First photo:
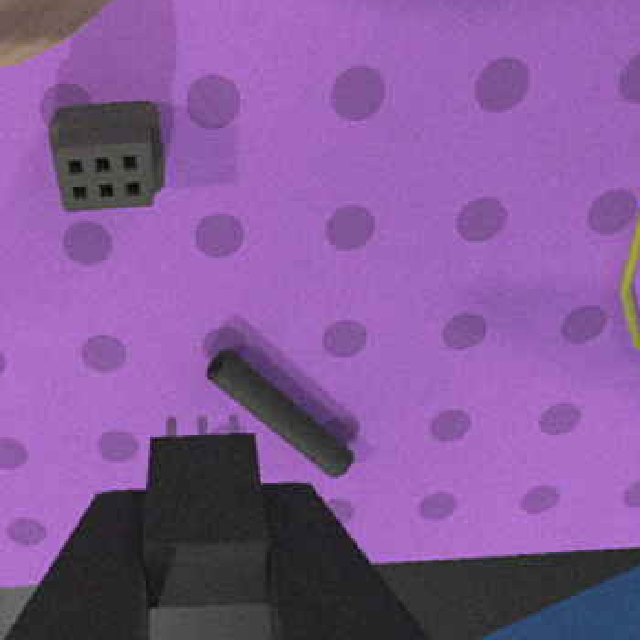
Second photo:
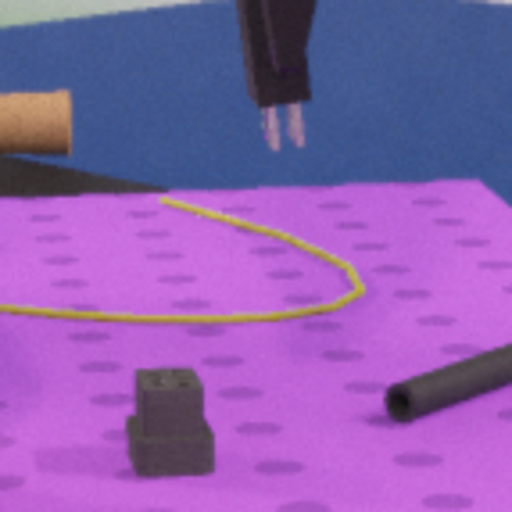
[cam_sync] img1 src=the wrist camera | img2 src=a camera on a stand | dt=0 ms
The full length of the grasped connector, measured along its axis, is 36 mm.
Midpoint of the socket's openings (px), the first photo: (104, 178)
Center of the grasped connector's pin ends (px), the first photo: (203, 432)
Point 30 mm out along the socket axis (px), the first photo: (93, 251)
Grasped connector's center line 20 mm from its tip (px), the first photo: (204, 504)
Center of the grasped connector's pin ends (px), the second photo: (284, 142)
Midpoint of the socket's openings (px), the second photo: (168, 378)
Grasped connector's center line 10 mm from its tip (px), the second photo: (279, 94)
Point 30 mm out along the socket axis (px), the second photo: (165, 234)
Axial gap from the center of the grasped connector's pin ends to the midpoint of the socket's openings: 44.7 mm
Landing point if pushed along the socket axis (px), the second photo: (285, 353)
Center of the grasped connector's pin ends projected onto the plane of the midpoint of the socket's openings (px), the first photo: (196, 298)
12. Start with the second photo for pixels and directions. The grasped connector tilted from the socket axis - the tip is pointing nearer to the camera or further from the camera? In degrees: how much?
1 deg further
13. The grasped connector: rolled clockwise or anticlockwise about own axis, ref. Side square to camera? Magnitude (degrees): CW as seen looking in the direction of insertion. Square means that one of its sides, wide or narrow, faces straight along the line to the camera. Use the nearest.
Hard to tell from this view: somewhere between 2 deg anticlockwise and 32 deg anticlockwise. I'd look again from closer, or from another side.
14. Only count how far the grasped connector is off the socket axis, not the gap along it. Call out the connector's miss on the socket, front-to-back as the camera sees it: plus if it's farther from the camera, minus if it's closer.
+19.3 mm
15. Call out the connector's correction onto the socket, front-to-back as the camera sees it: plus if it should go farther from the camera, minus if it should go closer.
-19.3 mm
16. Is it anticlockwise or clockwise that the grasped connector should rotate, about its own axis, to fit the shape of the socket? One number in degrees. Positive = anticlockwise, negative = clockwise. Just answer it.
2
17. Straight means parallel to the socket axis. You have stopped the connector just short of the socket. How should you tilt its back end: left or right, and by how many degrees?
Right, 7°
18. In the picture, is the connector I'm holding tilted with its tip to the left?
No
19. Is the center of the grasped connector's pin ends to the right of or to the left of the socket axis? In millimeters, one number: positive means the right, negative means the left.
24.6
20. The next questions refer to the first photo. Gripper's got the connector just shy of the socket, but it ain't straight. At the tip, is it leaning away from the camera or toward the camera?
Away
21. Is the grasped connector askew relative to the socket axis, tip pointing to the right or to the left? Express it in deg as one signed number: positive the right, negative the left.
1
